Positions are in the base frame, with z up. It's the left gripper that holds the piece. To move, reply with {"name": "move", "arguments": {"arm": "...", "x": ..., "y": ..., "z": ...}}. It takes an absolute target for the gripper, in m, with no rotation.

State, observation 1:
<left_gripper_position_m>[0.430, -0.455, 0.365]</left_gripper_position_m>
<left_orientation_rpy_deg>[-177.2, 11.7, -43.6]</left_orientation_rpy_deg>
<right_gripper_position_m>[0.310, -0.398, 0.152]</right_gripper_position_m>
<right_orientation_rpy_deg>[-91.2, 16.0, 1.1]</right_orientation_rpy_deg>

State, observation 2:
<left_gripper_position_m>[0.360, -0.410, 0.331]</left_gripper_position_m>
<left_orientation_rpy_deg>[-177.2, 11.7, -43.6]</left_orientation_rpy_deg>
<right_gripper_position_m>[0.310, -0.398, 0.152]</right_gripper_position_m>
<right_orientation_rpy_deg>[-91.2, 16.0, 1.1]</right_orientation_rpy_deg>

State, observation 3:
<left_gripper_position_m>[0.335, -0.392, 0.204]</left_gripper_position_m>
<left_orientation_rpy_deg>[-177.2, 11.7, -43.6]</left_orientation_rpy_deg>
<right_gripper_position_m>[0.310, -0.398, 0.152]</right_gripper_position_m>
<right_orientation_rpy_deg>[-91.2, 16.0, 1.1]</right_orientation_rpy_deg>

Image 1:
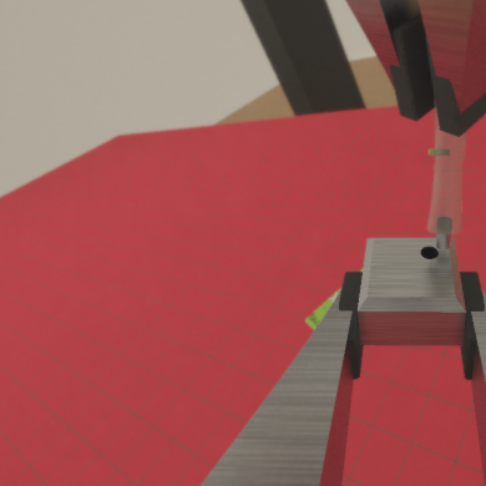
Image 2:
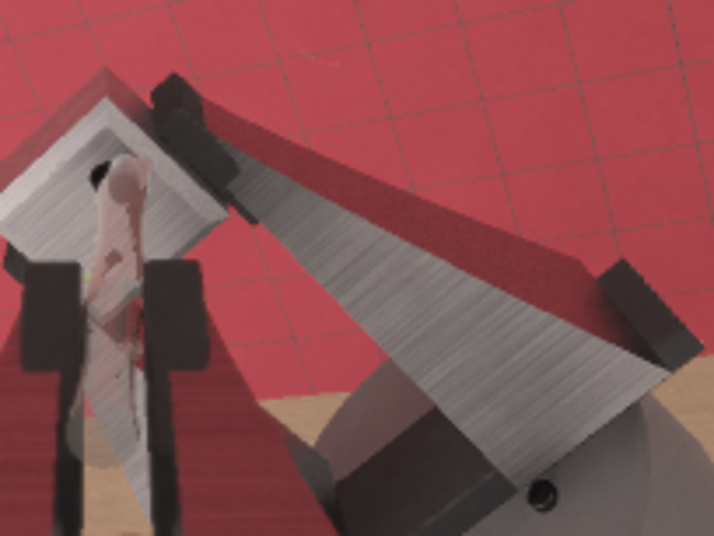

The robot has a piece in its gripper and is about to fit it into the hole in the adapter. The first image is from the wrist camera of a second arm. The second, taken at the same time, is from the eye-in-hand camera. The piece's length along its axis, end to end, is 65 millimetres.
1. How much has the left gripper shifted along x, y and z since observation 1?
[-0.095, 0.063, -0.161]

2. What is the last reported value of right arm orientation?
[-91.2, 16.0, 1.1]
